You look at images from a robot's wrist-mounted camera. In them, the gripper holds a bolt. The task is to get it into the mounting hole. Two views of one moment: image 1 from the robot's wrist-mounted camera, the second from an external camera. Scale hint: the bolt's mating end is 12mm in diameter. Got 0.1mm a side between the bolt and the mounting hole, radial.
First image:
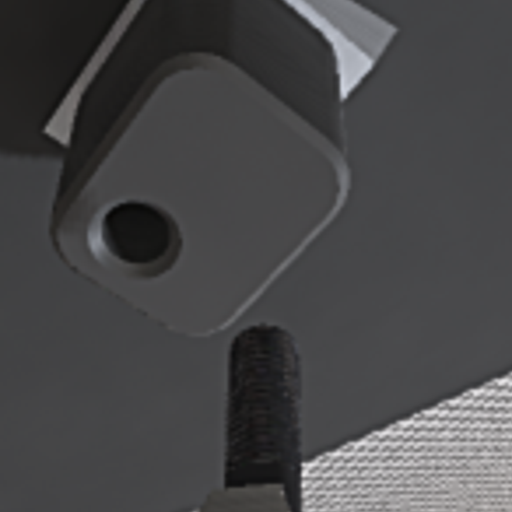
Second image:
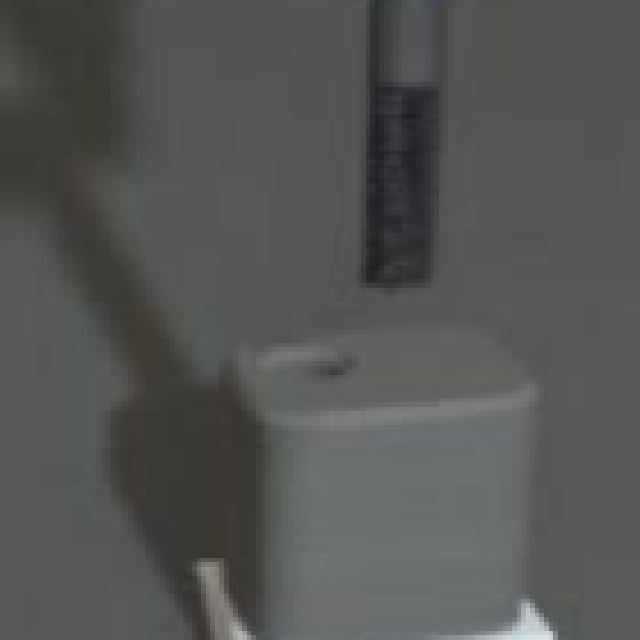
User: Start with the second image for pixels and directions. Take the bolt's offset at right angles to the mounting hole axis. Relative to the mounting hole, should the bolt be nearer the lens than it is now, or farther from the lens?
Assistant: Farther

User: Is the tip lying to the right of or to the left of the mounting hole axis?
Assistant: Right

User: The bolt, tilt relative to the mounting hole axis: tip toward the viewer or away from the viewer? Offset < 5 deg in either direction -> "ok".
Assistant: ok
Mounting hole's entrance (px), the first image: [135, 240]
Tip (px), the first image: [263, 351]
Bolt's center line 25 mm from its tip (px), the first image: [263, 456]
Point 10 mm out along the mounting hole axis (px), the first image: [130, 274]
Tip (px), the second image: [396, 280]
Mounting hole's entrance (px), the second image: [307, 362]
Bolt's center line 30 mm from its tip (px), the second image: [405, 83]
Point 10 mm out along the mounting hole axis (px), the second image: [309, 304]
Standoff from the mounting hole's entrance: 20.5 mm
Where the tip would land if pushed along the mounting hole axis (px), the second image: [391, 406]
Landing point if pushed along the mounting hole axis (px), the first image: [263, 279]

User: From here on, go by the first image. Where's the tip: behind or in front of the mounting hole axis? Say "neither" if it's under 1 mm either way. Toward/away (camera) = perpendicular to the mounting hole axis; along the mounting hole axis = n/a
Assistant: Behind

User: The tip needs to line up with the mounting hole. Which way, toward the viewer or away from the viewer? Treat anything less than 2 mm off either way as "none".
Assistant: Toward
